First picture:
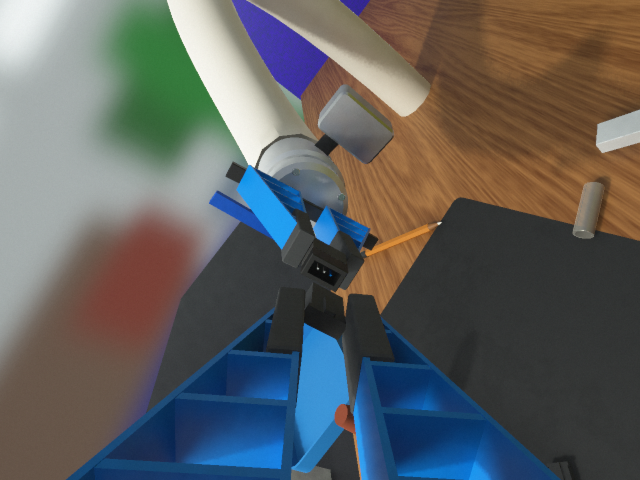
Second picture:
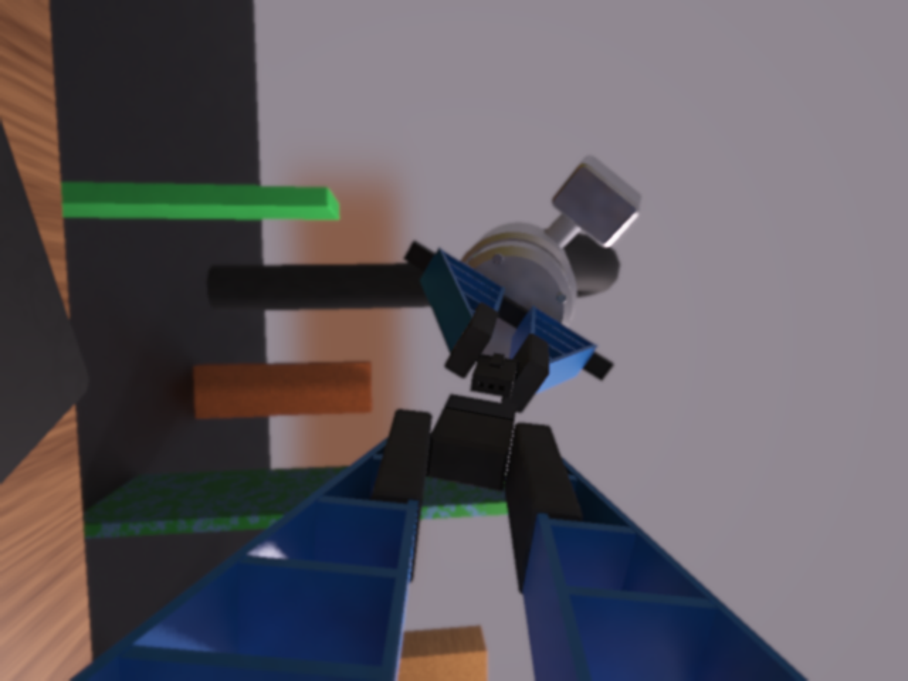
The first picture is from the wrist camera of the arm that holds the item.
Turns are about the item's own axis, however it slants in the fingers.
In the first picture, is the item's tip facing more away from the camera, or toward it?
Away

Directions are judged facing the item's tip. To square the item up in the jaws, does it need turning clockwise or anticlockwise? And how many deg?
Clockwise, 24°

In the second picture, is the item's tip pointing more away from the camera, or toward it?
Toward
